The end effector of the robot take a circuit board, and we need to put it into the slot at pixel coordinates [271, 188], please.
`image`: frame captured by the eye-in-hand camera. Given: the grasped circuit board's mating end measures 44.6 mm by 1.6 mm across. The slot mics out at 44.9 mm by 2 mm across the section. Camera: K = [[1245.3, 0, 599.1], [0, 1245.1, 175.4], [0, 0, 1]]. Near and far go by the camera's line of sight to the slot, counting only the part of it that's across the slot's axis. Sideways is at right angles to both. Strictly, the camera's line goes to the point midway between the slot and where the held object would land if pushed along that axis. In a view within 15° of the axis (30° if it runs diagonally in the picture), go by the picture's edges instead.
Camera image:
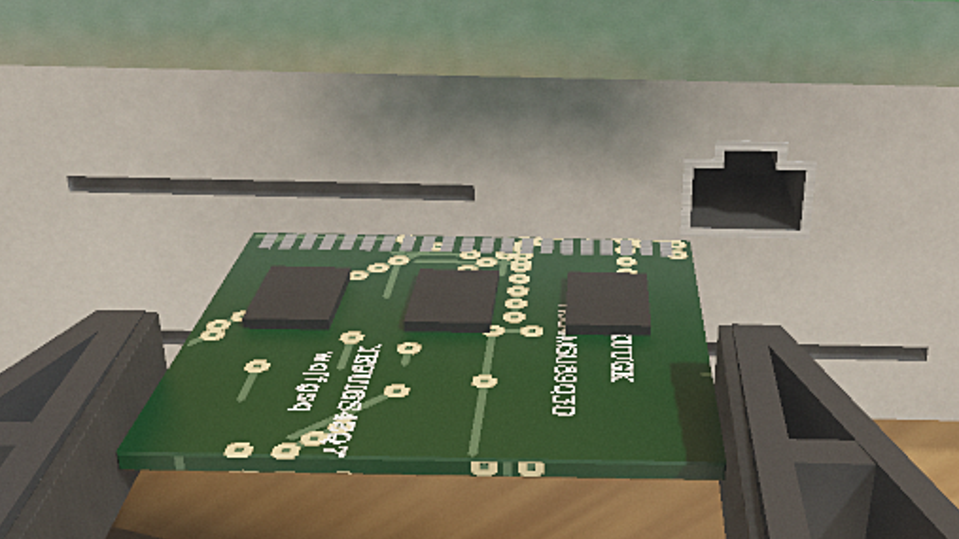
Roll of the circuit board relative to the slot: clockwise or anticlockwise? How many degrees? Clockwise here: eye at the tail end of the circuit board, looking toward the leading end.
0°
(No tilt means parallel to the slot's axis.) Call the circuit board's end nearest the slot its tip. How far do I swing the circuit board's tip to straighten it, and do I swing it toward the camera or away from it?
3°, toward the camera
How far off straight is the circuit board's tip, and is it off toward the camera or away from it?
3°, away from the camera
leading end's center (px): (472, 242)
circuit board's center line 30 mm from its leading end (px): (437, 398)
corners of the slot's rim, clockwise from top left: (66, 175), (474, 185), (474, 201), (69, 192)
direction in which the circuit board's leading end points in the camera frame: [0.00, -0.37, 0.93]
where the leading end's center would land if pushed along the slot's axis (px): (482, 196)
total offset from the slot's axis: 23.4 mm
